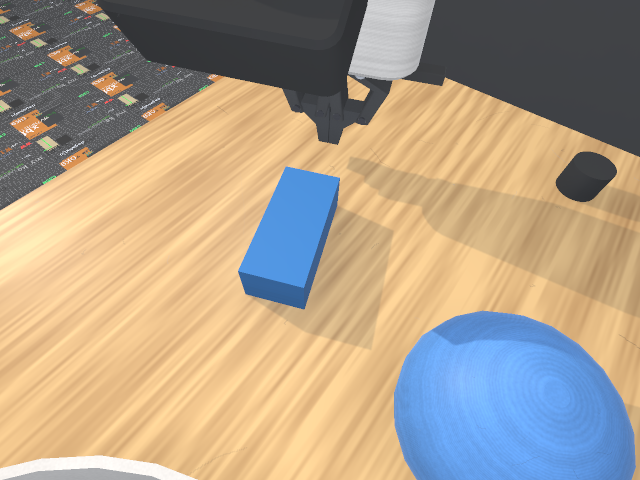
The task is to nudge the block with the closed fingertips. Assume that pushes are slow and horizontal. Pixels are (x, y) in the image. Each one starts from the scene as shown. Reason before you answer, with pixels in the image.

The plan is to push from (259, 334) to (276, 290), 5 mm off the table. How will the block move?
Center of mass: (294, 233)
The line of the push goes through the center of mass.
That leaves almost no lever to turn it.
Answer: It slides along with almost no turn.

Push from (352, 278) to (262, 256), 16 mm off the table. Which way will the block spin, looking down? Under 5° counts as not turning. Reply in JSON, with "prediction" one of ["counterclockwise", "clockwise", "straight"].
Center of mass: (294, 233)
Looking along the push, its line passes 20 mm left of the center of mass.
Pushing on the left turns it clockwise.
Answer: {"prediction": "clockwise"}

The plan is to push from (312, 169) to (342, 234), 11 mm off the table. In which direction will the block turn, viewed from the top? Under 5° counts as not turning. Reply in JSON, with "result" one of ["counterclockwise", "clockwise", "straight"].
Center of mass: (294, 233)
Looking along the push, its line passes 25 mm left of the center of mass.
Pushing on the left turns it clockwise.
Answer: {"result": "clockwise"}

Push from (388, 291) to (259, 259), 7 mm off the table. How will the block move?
Center of mass: (294, 233)
Looking along the push, its line passes 18 mm left of the center of mass.
Pushing on the left turns it clockwise.
Answer: It slides, and turns clockwise by about 60° (seen from above).

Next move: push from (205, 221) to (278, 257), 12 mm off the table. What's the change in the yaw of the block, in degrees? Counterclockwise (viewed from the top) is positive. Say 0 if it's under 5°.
Center of mass: (294, 233)
Looking along the push, its line passes 17 mm right of the center of mass.
Pushing on the right turns it counterclockwise.
Answer: 30

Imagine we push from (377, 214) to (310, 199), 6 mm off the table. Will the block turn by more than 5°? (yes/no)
Center of mass: (294, 233)
Looking along the push, its line passes 32 mm right of the center of mass.
Pushing on the right turns it counterclockwise.
Answer: yes

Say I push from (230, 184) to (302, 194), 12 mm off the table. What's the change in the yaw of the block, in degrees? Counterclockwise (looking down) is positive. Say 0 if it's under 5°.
Center of mass: (294, 233)
Looking along the push, its line passes 29 mm left of the center of mass.
Pushing on the left turns it clockwise.
Answer: -27

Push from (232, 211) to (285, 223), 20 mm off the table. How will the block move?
Center of mass: (294, 233)
The line of the push goes through the center of mass.
That leaves almost no lever to turn it.
Answer: It slides along with almost no turn.
